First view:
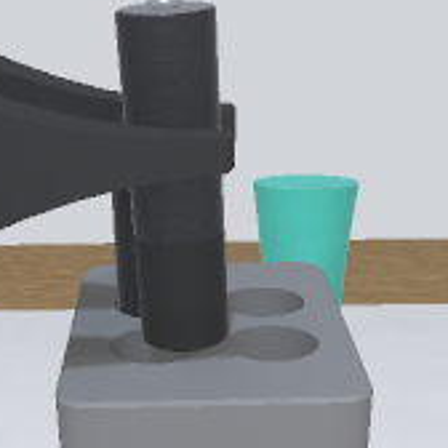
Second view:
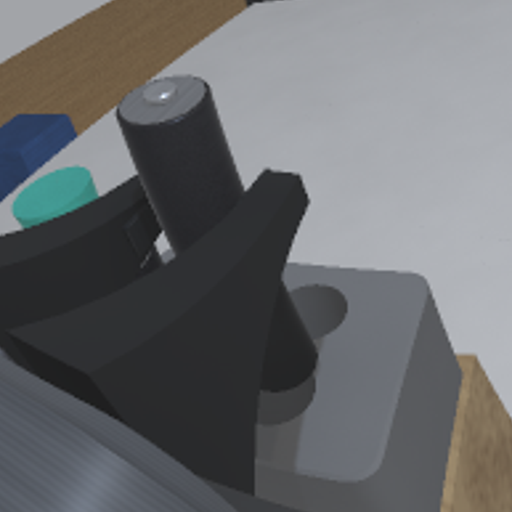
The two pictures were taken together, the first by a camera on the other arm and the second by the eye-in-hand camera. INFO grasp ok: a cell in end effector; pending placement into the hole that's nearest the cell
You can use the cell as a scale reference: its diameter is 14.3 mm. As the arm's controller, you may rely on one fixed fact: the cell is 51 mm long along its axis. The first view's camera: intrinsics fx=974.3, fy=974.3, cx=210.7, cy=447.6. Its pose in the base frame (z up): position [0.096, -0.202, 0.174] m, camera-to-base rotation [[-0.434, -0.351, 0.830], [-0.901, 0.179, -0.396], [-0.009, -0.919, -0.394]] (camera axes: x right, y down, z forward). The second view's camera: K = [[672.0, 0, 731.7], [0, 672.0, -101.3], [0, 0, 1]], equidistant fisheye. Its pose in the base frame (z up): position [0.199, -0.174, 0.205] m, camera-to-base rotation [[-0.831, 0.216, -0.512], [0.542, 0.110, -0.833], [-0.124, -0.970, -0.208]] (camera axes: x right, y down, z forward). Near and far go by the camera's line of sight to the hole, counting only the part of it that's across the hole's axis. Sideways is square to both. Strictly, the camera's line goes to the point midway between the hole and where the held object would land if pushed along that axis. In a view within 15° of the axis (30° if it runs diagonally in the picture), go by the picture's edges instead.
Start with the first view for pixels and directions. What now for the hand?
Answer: Swing the cell's back end 2° right, pivoting on its tip. Move the cell 5.1 mm left. Then push it straight in.
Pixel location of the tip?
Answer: (185, 335)
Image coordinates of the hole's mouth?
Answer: (155, 345)
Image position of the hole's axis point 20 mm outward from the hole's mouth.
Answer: (150, 227)
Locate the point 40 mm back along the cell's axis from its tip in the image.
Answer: (169, 81)
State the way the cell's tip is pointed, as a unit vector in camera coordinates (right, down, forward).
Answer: [0.04, 0.86, 0.51]
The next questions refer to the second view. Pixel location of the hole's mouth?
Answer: (273, 389)
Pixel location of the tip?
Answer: (279, 361)
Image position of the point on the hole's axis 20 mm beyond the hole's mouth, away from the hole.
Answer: (222, 301)
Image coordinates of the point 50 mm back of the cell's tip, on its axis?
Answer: (161, 98)
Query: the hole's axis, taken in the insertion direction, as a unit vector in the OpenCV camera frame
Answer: [0.02, 0.98, 0.19]
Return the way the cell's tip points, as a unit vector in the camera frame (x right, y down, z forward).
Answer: [-0.01, 0.97, 0.23]
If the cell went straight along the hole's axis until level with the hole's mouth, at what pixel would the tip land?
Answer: (283, 367)
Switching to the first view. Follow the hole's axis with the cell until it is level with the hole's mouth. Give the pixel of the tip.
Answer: (185, 344)
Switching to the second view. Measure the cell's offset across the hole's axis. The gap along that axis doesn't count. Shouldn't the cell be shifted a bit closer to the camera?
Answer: Yes
